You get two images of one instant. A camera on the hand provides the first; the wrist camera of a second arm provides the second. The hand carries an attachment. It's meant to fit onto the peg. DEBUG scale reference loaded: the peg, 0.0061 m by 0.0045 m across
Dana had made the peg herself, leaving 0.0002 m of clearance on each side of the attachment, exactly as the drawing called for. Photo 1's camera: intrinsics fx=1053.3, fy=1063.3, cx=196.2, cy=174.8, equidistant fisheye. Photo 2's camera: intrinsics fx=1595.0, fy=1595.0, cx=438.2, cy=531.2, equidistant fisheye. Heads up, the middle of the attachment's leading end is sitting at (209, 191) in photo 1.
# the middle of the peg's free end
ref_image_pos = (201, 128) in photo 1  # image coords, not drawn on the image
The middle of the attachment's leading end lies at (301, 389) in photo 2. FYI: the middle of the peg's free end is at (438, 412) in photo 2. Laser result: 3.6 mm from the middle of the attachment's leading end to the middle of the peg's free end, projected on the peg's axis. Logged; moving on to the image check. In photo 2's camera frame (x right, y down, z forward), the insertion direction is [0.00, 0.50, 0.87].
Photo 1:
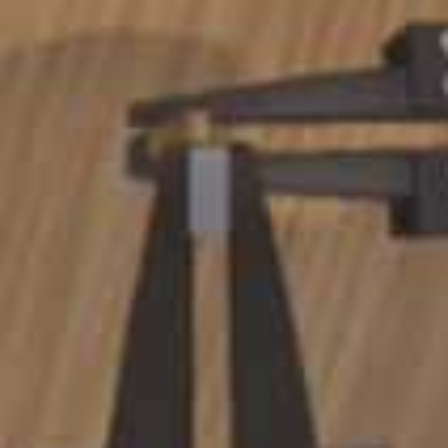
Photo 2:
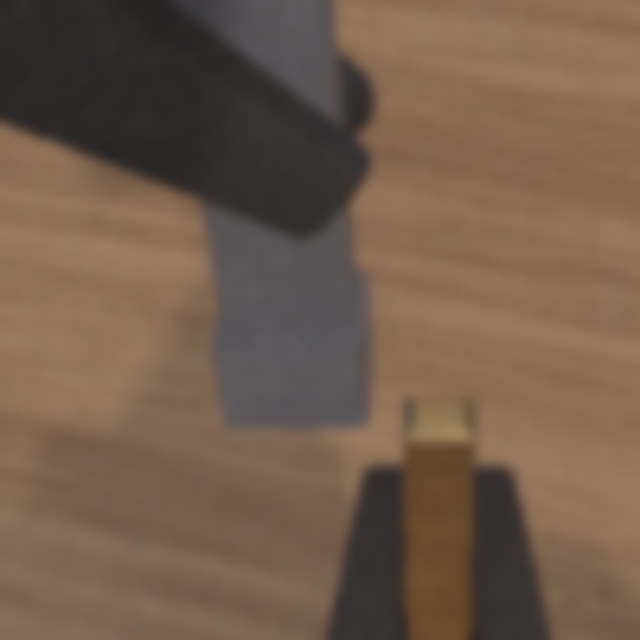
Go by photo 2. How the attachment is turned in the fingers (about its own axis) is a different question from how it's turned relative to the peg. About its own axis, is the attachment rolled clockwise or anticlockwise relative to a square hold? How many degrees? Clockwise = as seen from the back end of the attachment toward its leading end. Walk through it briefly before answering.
Across its leading end, its midline runs from (230, 390) to (372, 387)
Square in the fingers, that would run from (230, 390) to (372, 387)
So it's rolled about 0°
So: 0°

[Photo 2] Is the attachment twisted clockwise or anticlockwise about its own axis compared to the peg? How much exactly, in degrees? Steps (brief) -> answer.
Across its leading end, its midline runs from (230, 390) to (372, 387)
Matched to the peg, that would run from (230, 391) to (372, 387)
So it's rolled about 1° clockwise
So: 1° clockwise

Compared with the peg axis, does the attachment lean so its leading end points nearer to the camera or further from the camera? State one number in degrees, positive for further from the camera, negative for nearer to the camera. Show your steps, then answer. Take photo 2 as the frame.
Leading end at (301, 389)
30 mm back along its center line: (260, 63)
If it were straight, that would be at (269, 125)
The difference has a component of 71.2 px further from the camera
At about 10.35 px/mm, that's 71.2 / 10.35 = 6.9 mm
Its back end leans asin(6.9 / 30) = 13° that way, so its leading end points nearer to the camera
So: -13

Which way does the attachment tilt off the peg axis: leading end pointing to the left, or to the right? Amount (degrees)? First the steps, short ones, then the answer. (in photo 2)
Leading end at (301, 389)
30 mm back along its center line: (260, 63)
If it were straight, that would be at (269, 125)
The difference has a component of 9.0 px to the left
At about 15.02 px/mm, that's 9.0 / 15.02 = 0.6 mm
Its back end leans asin(0.6 / 30) = 1° that way, so its leading end points to the right
So: 1° right
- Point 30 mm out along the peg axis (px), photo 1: (246, 107)
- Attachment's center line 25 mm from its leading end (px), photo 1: (209, 191)
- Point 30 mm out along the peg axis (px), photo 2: (438, 160)
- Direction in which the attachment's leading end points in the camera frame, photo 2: [0.04, 0.68, 0.73]
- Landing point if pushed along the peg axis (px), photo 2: (304, 414)
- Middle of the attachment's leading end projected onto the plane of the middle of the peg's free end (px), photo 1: (204, 192)

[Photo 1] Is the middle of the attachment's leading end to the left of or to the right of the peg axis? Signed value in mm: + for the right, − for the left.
0.5

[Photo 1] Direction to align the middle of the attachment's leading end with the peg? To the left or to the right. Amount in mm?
0.5 mm left
